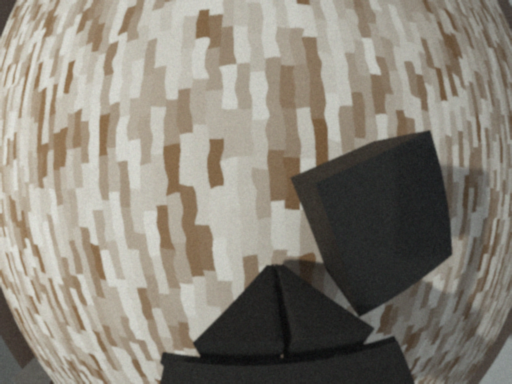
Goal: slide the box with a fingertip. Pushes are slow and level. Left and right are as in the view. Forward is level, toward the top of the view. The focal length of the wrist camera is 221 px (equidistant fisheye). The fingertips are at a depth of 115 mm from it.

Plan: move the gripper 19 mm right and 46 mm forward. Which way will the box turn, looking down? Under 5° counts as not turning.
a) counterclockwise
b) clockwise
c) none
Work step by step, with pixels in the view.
The push goes from (274, 272) to (313, 188).
In the view, it goes mostly up.
The center of mass is at (373, 215). Projected to the push's height, it's at (360, 209).
The push's line passes left of the center of mass.
Pushing up, left of the center of mass, turns it clockwise.
Answer: b

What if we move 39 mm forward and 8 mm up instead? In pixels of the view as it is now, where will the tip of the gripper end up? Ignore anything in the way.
(277, 203)

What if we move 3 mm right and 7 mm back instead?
(279, 283)
